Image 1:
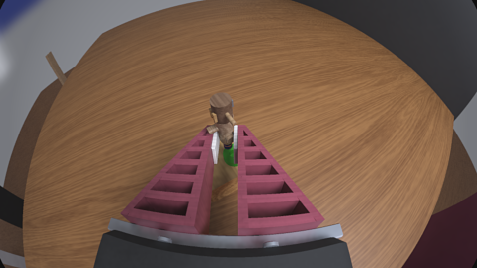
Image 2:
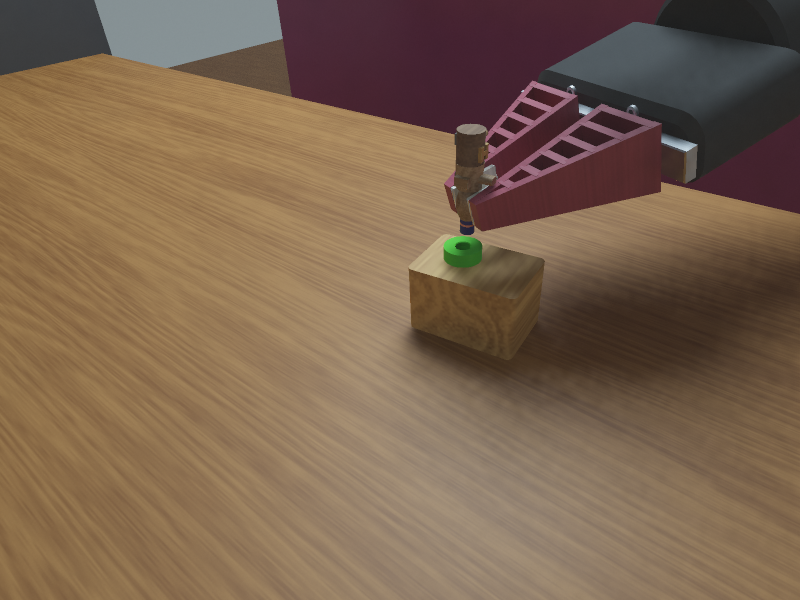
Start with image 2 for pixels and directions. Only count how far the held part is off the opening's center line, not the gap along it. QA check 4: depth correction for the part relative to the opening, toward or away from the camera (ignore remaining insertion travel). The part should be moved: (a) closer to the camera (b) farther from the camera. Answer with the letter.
b

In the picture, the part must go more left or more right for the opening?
More left

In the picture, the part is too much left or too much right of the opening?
Too much right
